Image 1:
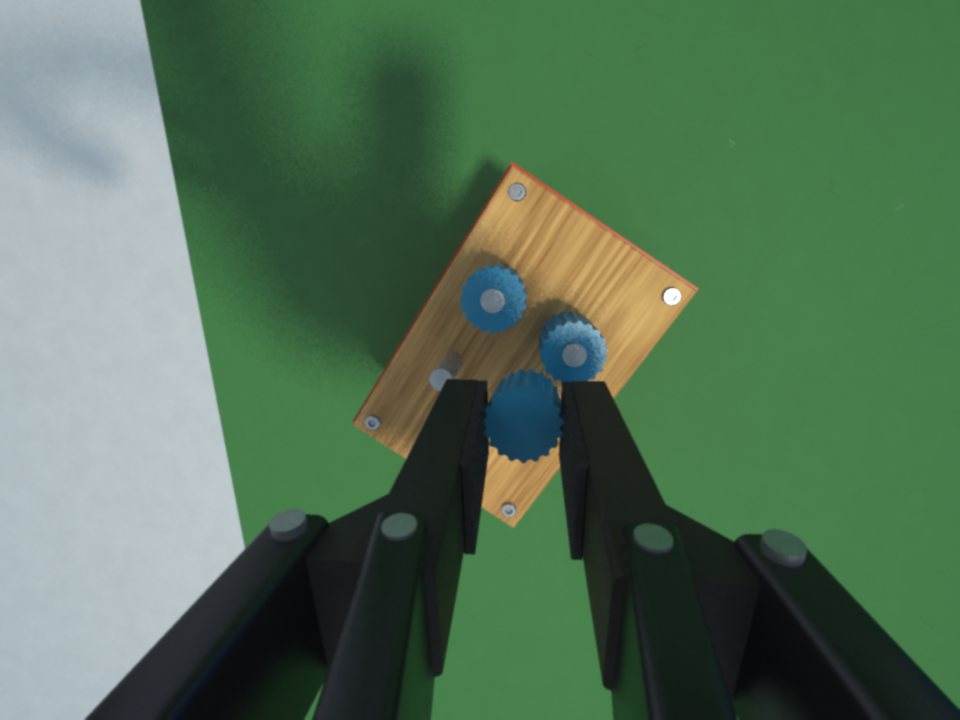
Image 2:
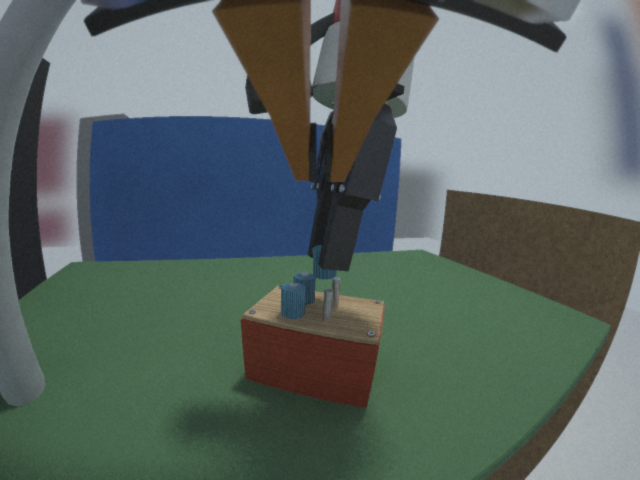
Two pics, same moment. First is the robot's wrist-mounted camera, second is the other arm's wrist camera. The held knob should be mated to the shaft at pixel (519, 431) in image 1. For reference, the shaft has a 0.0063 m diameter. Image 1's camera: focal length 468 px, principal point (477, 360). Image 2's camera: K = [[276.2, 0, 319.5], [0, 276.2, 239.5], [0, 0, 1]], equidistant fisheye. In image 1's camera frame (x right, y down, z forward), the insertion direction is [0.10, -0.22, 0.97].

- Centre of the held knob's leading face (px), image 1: (526, 401)
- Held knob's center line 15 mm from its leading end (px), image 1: (523, 416)
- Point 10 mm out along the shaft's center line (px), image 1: (518, 445)
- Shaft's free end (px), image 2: (336, 278)
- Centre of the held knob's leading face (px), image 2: (324, 274)
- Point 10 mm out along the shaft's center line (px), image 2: (337, 266)
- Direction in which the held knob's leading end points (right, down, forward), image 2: [0.00, 0.96, 0.27]
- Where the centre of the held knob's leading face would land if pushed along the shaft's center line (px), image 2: (324, 278)
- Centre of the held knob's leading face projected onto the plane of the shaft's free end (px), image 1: (526, 398)
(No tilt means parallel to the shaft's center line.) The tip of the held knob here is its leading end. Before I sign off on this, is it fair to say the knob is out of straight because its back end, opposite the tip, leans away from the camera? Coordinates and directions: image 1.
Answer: No
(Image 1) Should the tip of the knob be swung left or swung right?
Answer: It should be swung left.
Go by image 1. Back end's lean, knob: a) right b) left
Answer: b
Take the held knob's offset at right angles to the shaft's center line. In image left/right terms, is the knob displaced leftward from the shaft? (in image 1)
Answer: No
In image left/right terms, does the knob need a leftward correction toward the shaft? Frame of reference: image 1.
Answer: Yes
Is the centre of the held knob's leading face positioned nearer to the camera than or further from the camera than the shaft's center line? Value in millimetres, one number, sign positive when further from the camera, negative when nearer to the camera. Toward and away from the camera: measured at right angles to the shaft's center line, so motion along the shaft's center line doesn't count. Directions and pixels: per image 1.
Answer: -9
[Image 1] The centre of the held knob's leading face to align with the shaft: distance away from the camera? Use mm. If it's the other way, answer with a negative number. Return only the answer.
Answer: +9
